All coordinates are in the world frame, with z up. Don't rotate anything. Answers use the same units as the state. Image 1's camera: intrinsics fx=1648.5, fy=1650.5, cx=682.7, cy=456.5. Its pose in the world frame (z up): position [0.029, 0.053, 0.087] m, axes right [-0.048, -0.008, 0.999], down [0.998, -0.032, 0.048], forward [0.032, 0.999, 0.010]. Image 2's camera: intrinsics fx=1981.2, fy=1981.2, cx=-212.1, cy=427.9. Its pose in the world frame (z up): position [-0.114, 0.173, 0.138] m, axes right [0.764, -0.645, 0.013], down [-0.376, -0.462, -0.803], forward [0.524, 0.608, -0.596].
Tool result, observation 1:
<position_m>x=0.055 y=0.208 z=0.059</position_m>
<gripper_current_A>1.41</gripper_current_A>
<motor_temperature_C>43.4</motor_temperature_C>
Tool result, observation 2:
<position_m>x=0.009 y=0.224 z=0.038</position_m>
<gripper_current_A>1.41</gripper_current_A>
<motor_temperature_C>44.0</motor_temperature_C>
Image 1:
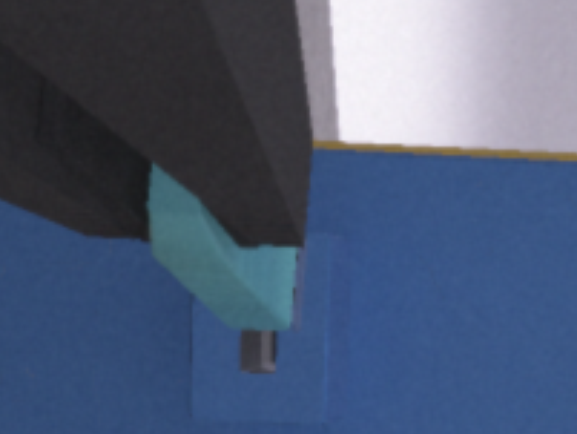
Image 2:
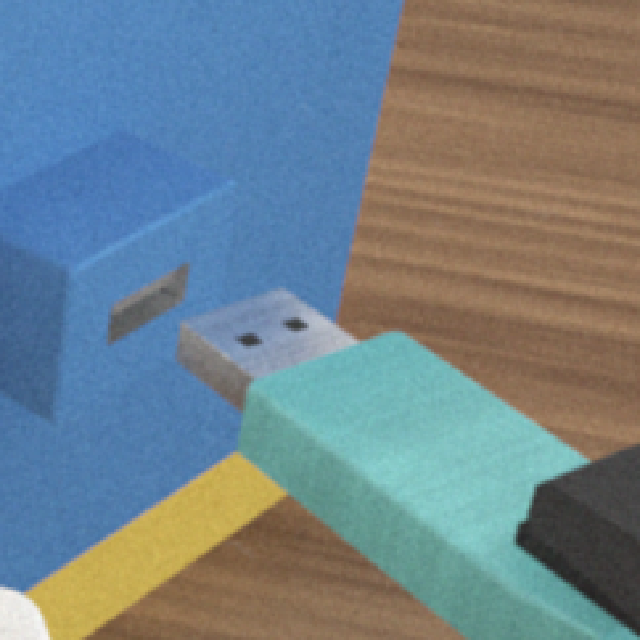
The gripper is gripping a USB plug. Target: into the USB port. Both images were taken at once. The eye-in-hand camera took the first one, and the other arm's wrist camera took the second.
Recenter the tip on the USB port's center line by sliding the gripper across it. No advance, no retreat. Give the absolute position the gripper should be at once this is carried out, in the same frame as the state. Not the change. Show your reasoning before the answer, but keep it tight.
Now at x=0.009 y=0.224 z=0.038
Move by x=0.006 y=0.000 z=-0.006
x: 0.009 + 0.006 = 0.015
y: 0.224 + 0.000 = 0.224
z: 0.038 - 0.006 = 0.032
Answer: x=0.015 y=0.224 z=0.032
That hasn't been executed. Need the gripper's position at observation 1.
x=0.055 y=0.208 z=0.059
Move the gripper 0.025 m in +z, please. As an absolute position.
x=0.009 y=0.224 z=0.063
